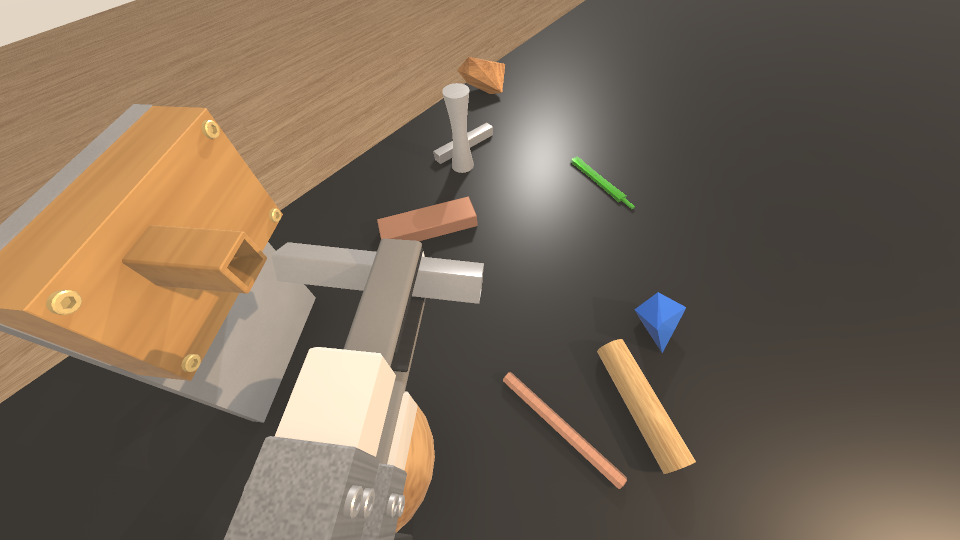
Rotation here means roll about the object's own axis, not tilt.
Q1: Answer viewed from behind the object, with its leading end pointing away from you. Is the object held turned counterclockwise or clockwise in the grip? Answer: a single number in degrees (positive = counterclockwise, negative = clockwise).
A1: -27
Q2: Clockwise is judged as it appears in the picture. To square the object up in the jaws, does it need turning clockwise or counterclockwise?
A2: Counterclockwise
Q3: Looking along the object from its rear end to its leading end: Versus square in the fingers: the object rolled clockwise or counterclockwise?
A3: Clockwise
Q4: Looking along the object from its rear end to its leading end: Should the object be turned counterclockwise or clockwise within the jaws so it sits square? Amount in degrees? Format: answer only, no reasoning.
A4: 27° counterclockwise
